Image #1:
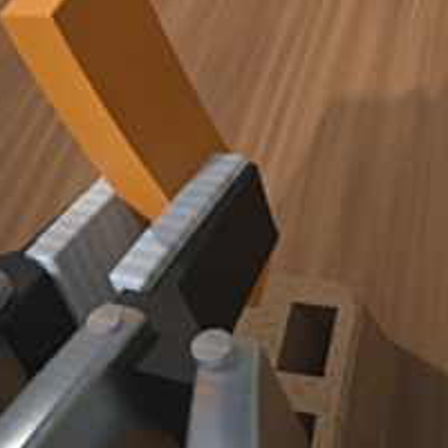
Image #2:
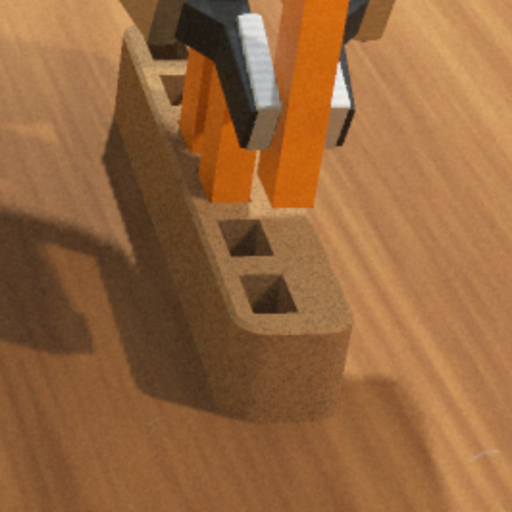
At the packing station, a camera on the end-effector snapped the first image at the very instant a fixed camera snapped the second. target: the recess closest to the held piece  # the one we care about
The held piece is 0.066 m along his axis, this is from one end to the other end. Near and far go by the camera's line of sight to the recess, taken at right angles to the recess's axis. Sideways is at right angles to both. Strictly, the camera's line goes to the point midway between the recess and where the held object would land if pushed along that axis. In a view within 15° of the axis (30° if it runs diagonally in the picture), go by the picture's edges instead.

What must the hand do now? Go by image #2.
It's lined up and straight, so slide it straight in.

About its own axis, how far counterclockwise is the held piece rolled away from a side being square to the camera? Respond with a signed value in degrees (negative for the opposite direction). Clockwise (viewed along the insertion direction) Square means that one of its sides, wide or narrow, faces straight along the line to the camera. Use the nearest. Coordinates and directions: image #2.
18.7
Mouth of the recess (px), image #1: [307, 338]
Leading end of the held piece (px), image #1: [245, 266]
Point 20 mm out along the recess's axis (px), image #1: [271, 297]
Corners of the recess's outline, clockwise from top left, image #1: [292, 301], [338, 307], [324, 378], [275, 370]
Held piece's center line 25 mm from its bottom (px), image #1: [184, 185]
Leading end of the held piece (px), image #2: [284, 190]
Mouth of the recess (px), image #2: [268, 293]
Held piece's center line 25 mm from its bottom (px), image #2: [298, 107]
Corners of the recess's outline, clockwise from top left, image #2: [238, 274], [282, 273], [298, 312], [253, 314]
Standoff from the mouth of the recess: 32.4 mm
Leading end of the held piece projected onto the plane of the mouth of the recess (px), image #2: [268, 293]
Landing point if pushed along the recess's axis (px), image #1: [306, 339]
